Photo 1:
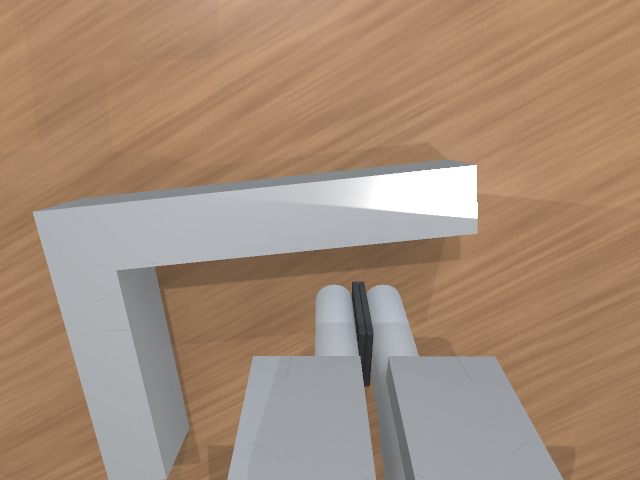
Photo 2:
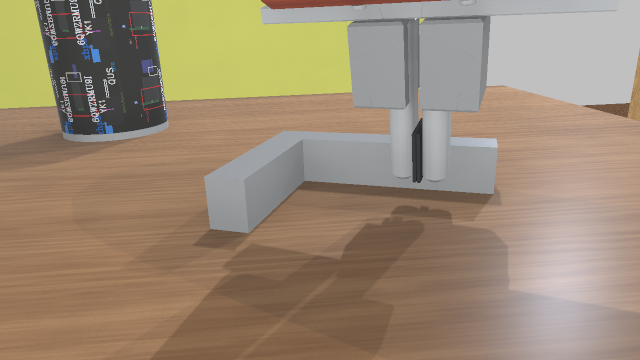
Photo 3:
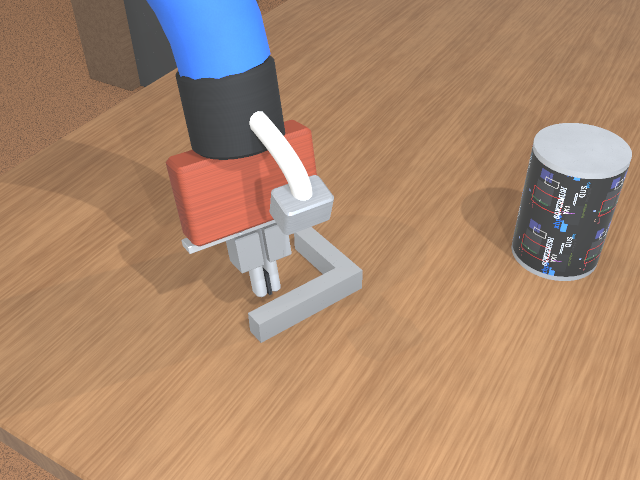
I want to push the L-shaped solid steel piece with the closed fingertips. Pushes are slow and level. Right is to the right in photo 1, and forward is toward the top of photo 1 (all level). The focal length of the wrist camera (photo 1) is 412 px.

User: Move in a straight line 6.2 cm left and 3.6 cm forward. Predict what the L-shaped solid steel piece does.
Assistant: It slides, and turns counterclockwise by about 40° (seen from above).

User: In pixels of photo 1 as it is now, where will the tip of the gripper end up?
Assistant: (103, 166)
